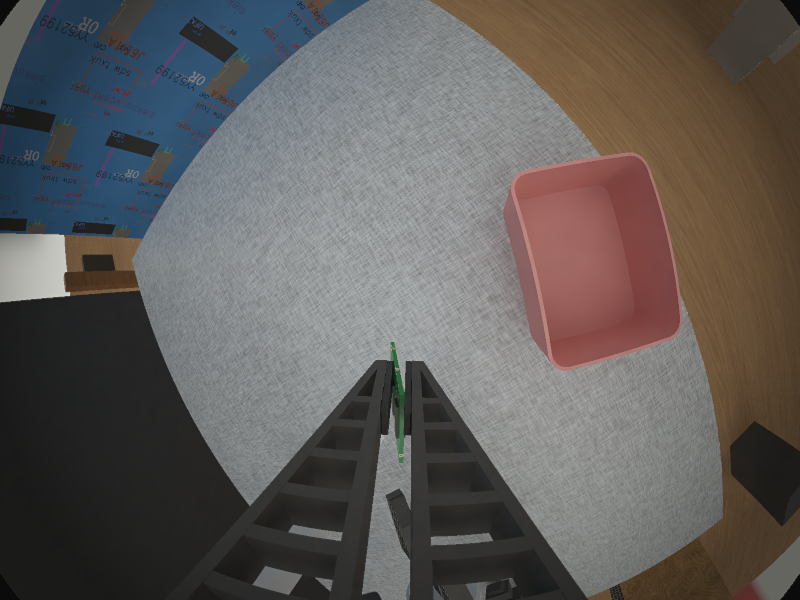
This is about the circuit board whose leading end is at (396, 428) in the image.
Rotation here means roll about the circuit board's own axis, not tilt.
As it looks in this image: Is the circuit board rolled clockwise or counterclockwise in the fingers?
Counterclockwise
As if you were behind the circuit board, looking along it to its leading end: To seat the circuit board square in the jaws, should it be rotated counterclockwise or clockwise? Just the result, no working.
Clockwise
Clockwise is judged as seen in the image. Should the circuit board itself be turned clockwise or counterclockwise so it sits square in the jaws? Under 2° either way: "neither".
Clockwise
